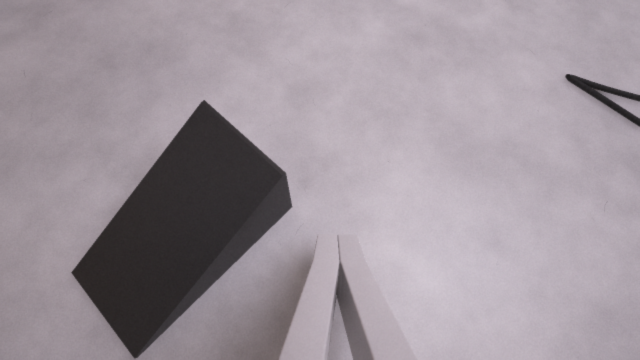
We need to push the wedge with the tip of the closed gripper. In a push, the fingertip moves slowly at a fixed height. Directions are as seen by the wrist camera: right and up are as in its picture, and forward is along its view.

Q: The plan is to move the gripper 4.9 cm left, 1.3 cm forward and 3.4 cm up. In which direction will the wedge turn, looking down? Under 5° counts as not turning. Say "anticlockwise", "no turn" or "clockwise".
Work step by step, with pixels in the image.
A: The push goes from (336, 253) to (245, 185).
In the image, it goes mostly left.
The center of mass is at (202, 210).
The push's line passes above the center of mass.
Pushing left, above the center of mass, turns it counterclockwise.
Answer: anticlockwise

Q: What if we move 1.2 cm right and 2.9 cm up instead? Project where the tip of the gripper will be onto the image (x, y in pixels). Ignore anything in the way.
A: (358, 195)
